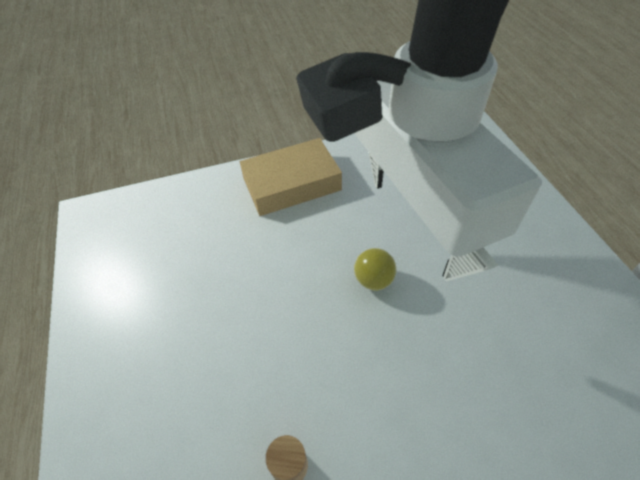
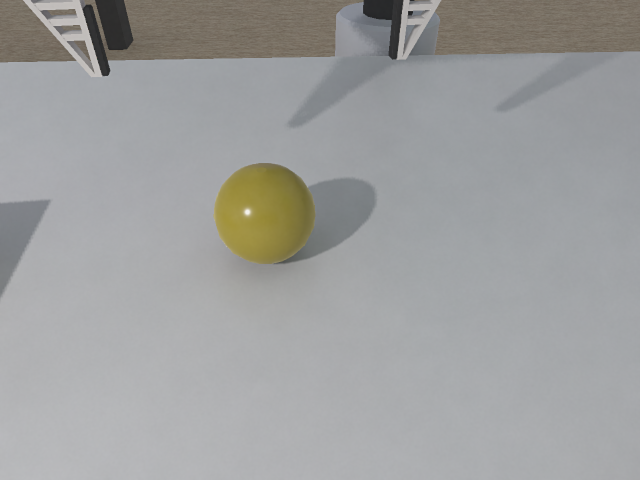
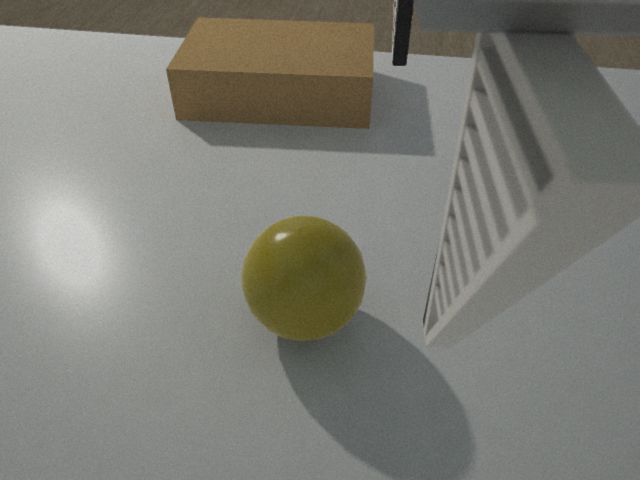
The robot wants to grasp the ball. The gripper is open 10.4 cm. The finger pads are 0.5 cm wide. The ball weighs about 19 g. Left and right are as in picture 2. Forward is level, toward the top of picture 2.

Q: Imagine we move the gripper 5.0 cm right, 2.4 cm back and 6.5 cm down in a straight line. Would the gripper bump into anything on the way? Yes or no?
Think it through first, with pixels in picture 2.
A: Path of the gripper's tip: (255, 65) to (379, 240)
Height above the table: 6.7 cm to 0.2 cm
After 6.0 cm, a finger hits the ball at (216, 206).
Answer: Yes
